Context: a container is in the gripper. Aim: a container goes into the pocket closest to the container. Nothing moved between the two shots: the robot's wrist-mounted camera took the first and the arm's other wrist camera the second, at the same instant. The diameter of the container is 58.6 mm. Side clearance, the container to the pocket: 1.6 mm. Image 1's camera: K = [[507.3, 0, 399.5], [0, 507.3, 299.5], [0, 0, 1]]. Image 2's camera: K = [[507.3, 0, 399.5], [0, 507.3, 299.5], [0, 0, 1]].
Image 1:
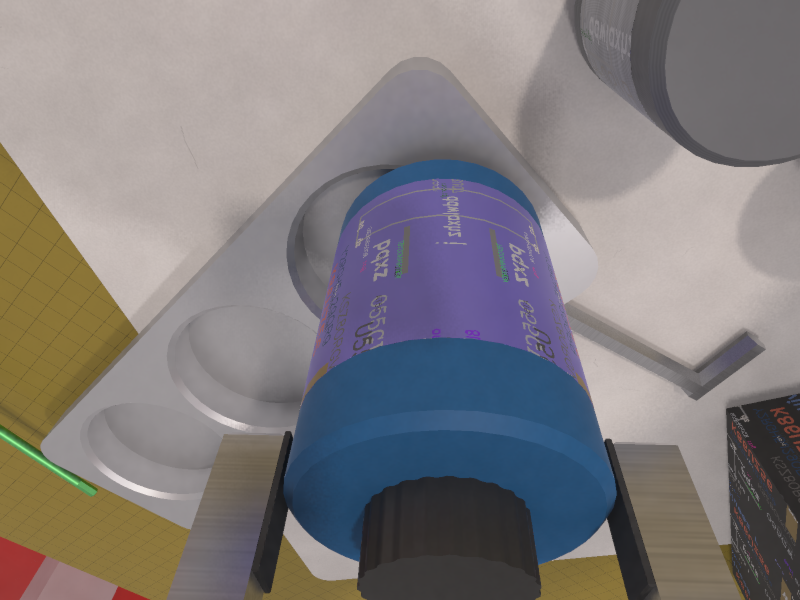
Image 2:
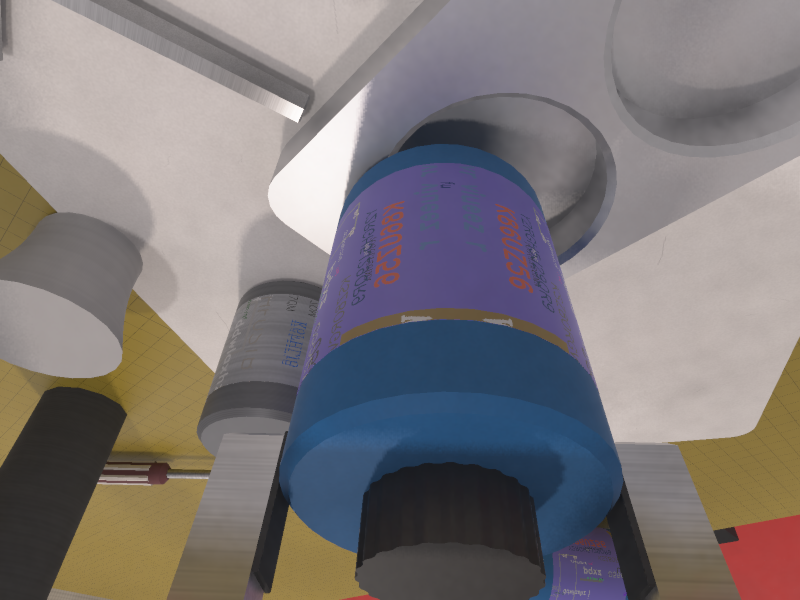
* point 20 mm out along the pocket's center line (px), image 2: (499, 255)
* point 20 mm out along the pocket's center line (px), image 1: (387, 304)
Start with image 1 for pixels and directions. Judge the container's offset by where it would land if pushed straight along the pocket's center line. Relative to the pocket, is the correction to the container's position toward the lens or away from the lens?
Away from the lens
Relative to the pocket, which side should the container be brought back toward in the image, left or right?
Left
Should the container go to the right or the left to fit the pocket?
It should go to the left.
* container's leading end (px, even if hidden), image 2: (439, 236)
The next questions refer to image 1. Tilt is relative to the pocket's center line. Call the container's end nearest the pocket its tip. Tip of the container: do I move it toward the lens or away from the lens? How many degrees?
Away from the lens, 6°
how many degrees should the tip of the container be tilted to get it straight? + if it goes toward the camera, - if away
-6°
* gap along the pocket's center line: 3.2 mm
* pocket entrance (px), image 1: (391, 266)
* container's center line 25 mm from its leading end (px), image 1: (440, 305)
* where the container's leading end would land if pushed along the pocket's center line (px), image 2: (439, 229)
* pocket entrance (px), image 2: (492, 206)
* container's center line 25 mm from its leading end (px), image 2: (441, 293)
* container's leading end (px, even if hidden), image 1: (439, 248)
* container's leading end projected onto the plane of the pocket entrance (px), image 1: (439, 242)
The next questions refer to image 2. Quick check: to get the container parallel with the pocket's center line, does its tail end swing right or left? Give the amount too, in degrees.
1 degree left
